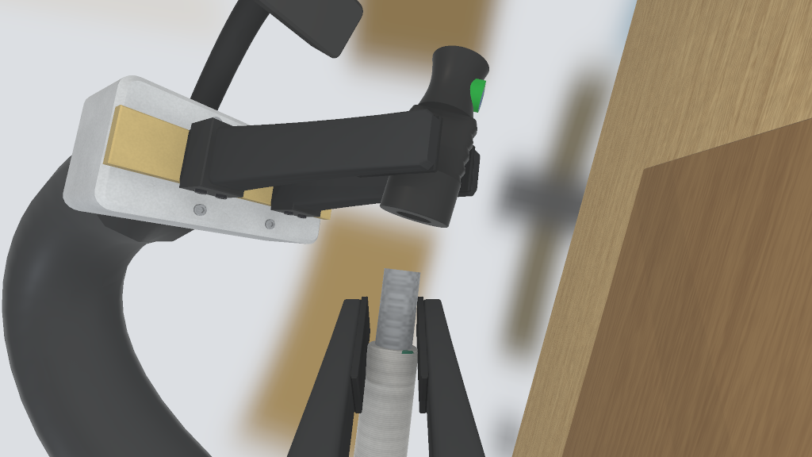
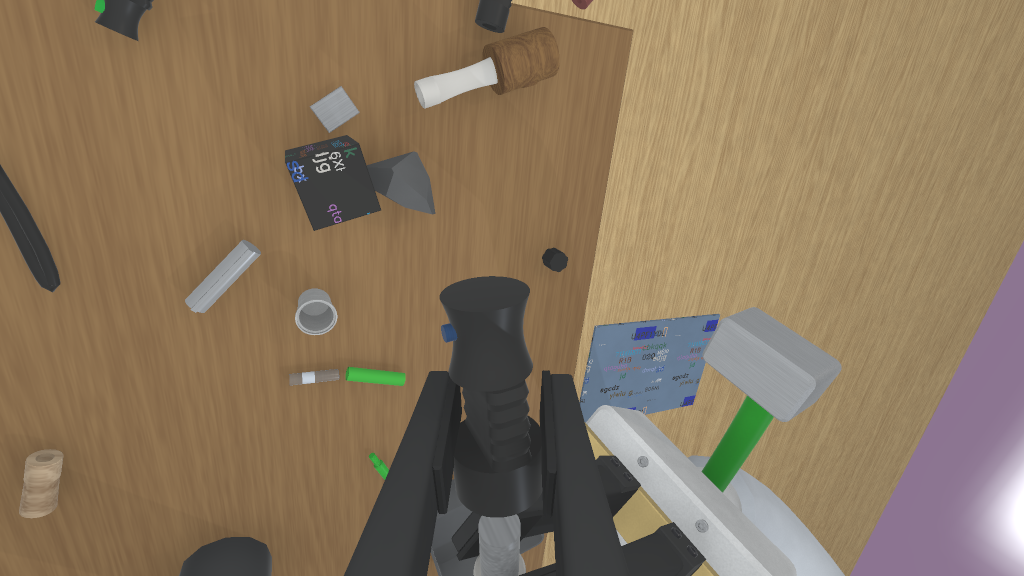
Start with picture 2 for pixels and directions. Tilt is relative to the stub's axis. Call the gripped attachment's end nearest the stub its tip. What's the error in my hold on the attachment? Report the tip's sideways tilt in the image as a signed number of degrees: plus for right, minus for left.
3°

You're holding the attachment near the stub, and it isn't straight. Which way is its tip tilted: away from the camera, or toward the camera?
toward

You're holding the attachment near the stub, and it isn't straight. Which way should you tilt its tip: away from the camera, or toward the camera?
away

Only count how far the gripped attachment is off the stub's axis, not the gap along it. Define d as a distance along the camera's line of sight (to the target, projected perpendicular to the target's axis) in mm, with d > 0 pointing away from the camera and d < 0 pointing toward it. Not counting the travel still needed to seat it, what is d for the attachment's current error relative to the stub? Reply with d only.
1.8

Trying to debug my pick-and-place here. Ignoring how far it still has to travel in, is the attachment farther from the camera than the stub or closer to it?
Farther

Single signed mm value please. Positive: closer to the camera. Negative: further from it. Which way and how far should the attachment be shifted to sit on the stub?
1.8
